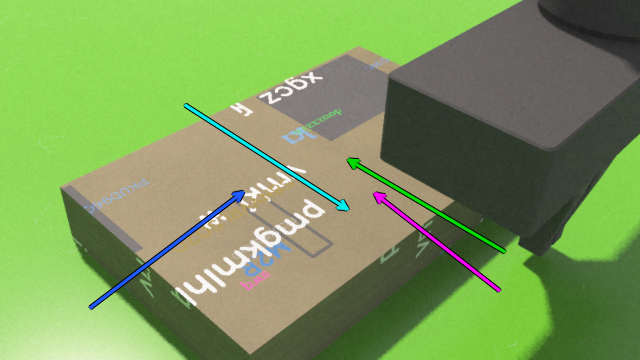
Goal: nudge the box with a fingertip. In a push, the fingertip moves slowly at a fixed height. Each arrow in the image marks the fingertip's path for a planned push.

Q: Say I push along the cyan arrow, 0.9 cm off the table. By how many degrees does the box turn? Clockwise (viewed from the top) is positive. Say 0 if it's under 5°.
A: 0
